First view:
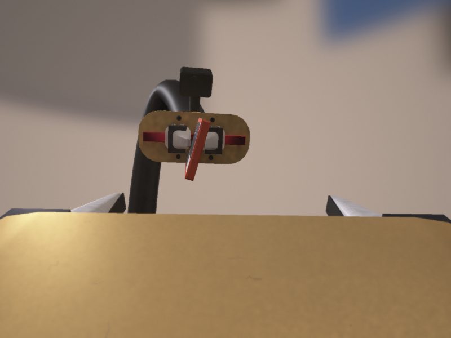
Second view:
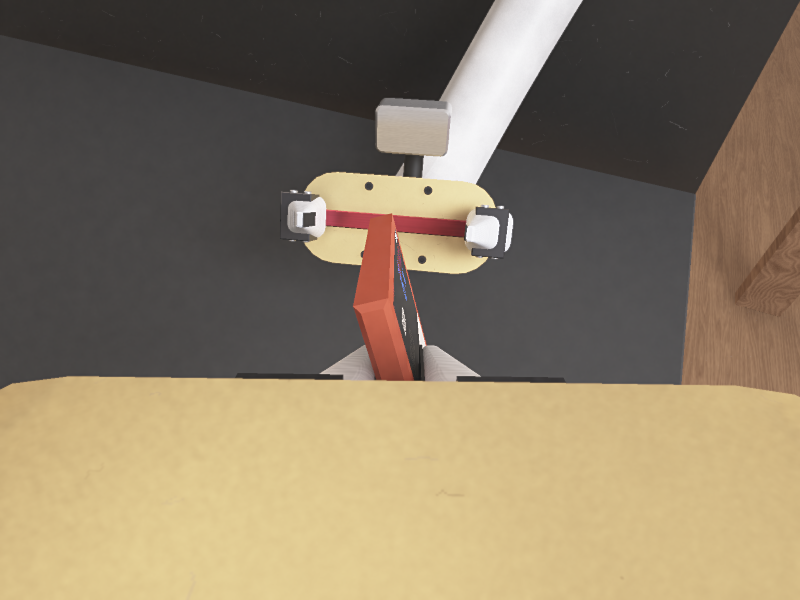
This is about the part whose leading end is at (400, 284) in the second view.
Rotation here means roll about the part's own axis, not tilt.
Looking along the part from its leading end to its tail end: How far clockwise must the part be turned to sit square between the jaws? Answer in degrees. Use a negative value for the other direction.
-15
